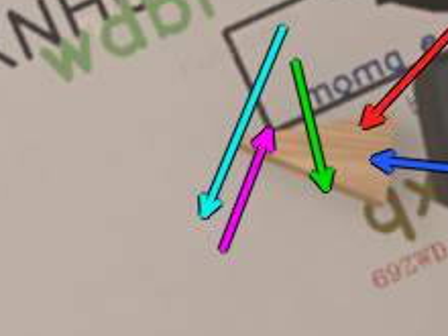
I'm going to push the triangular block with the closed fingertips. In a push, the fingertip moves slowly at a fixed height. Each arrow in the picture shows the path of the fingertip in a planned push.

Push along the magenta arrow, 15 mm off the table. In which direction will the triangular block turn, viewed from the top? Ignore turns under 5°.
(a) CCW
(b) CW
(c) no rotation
b

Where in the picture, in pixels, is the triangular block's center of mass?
[336, 154]

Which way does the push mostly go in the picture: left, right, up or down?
up
